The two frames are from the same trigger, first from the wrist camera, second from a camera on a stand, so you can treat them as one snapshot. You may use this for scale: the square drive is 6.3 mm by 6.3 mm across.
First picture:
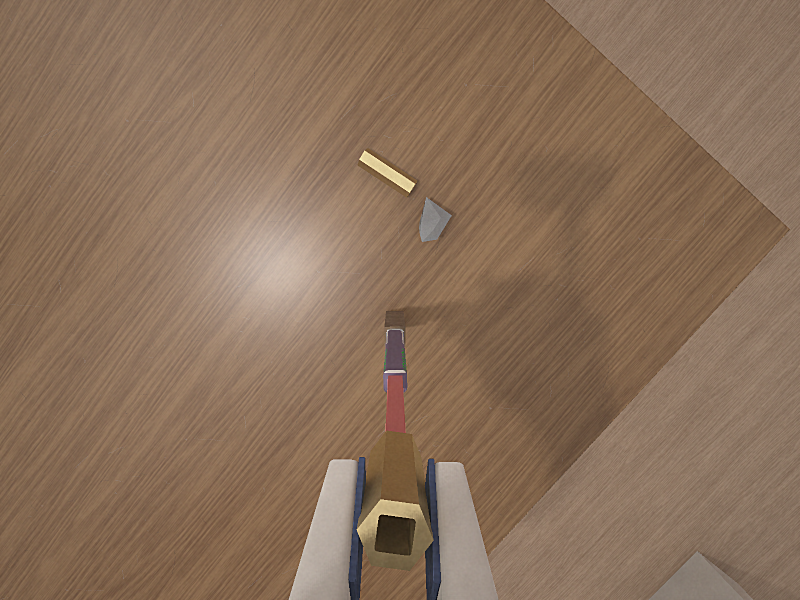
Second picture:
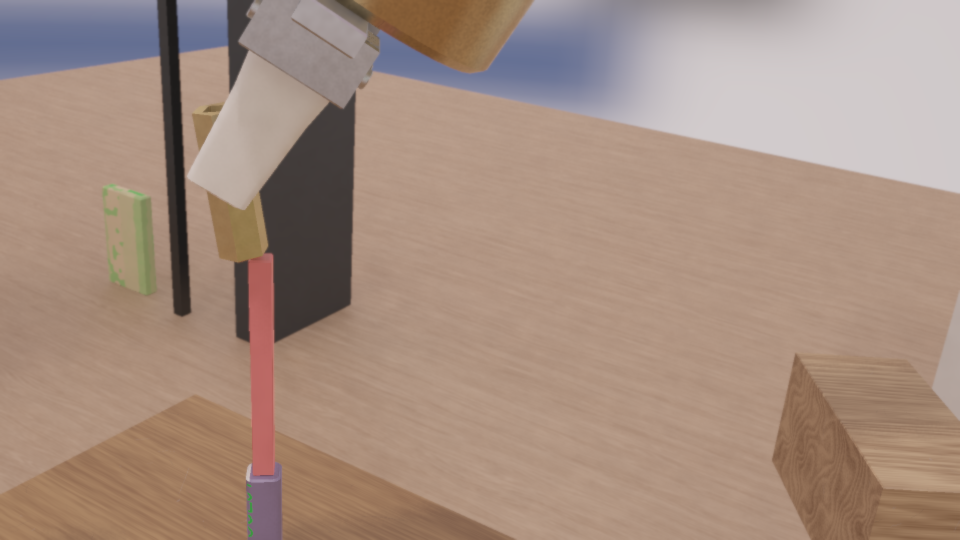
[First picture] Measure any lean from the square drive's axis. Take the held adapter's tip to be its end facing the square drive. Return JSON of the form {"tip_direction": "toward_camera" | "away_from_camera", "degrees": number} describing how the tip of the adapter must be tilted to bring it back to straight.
{"tip_direction": "toward_camera", "degrees": 8}
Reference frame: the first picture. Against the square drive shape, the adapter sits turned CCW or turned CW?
CW
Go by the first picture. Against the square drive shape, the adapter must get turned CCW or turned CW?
CCW
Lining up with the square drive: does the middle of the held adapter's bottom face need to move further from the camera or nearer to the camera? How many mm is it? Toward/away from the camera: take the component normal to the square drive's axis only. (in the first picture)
Further, 4.5 mm
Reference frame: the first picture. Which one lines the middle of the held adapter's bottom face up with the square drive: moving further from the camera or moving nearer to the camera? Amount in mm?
Further, 4.5 mm
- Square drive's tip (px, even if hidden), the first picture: (395, 467)
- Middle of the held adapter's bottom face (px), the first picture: (396, 453)
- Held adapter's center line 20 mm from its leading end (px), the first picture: (395, 485)
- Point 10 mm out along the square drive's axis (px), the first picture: (395, 487)
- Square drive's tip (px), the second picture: (260, 256)
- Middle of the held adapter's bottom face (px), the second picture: (244, 252)
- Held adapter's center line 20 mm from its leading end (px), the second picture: (231, 184)
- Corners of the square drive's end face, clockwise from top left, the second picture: (251, 253), (271, 253), (269, 260), (250, 260)
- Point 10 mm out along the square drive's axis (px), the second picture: (260, 223)
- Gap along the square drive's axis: 1.0 mm
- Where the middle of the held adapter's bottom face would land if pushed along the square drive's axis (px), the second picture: (244, 256)
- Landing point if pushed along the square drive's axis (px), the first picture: (396, 451)
